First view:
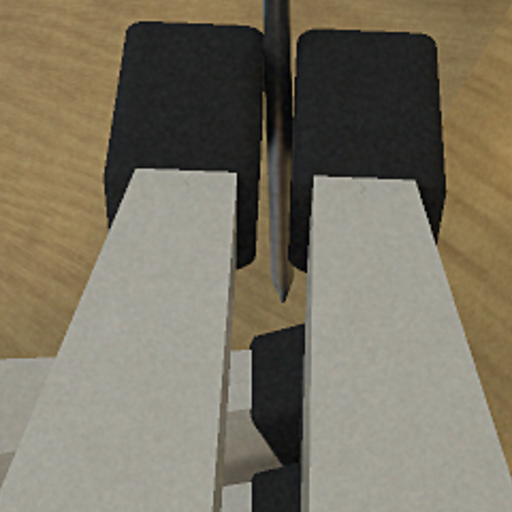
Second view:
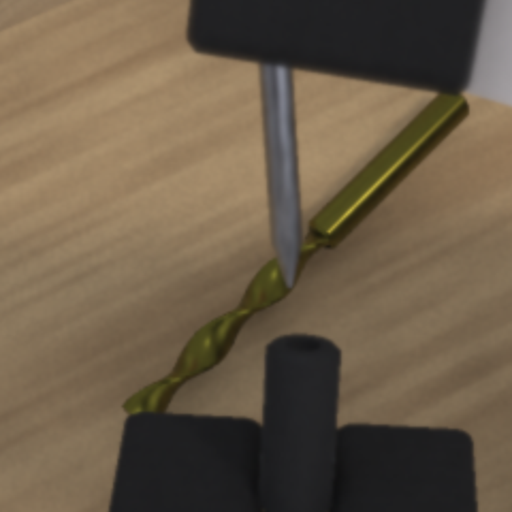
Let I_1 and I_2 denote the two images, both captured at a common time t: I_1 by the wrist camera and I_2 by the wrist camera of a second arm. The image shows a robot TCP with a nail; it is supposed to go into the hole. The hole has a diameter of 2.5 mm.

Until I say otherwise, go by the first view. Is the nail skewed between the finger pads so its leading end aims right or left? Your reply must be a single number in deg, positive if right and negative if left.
3.0

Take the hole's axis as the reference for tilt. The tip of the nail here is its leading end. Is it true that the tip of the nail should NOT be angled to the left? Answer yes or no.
no

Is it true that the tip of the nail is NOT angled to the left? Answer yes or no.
yes

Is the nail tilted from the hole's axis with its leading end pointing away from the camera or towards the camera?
Towards

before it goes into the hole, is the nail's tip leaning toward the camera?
yes

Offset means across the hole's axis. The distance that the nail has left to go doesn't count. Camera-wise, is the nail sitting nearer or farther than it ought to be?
farther

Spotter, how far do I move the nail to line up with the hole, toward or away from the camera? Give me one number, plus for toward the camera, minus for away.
+0.8 mm

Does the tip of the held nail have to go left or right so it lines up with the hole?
Right

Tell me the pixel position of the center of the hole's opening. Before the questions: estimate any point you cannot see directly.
[332, 351]

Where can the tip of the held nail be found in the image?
[283, 302]

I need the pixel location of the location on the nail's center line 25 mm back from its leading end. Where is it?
[277, 50]

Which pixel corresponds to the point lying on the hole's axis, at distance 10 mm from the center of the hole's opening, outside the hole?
[336, 273]

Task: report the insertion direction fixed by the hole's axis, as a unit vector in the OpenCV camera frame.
[-0.01, 0.77, 0.64]

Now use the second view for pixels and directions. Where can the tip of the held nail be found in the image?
[289, 287]

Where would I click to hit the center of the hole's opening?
[303, 344]

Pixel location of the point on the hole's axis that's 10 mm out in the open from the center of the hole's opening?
[311, 197]

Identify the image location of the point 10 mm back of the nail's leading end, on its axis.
[279, 127]

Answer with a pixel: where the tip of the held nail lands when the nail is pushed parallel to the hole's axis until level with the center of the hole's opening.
[285, 365]

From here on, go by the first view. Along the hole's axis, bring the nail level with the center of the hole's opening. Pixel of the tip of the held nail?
[282, 342]

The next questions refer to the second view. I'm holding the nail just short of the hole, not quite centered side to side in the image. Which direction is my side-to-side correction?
Rightward.
